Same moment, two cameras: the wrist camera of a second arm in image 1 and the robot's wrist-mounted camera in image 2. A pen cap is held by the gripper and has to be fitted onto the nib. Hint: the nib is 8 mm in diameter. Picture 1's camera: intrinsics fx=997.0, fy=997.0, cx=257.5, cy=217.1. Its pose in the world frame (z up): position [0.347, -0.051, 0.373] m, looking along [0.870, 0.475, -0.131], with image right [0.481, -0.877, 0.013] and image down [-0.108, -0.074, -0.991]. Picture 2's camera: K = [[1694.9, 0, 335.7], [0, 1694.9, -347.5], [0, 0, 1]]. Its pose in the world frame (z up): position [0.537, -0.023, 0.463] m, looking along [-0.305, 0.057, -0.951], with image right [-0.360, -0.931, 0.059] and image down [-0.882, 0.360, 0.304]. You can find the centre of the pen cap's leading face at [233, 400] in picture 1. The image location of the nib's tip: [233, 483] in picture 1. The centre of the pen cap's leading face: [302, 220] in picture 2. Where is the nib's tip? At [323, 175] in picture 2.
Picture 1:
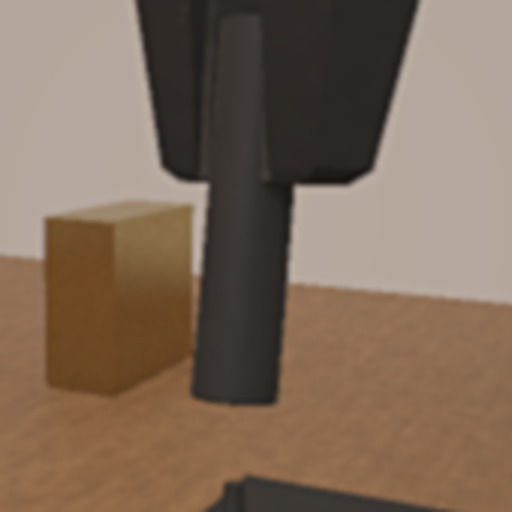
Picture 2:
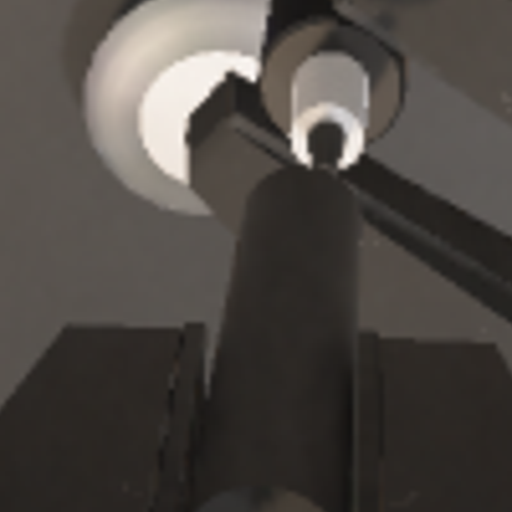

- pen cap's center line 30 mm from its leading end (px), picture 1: [254, 152]
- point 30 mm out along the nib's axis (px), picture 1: [235, 230]
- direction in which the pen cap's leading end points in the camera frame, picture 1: [-0.08, 1.00, -0.05]
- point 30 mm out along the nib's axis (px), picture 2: [306, 382]
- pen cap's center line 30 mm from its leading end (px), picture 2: [278, 418]
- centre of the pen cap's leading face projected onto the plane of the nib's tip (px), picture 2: [308, 164]
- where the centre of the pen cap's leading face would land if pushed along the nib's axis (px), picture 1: [233, 479]
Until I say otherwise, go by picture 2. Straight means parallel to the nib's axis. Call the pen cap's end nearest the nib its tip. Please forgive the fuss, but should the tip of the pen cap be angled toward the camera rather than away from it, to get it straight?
Yes
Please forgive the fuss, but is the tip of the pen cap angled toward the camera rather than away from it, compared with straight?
No
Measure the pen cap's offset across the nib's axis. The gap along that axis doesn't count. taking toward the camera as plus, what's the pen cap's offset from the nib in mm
+1.0 mm
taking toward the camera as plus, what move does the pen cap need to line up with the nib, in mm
-1.0 mm
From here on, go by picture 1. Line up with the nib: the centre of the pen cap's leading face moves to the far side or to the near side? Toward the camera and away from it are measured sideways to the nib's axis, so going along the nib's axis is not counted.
near side
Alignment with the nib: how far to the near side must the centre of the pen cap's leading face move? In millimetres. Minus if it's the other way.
1.8
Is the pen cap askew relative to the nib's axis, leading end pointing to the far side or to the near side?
near side
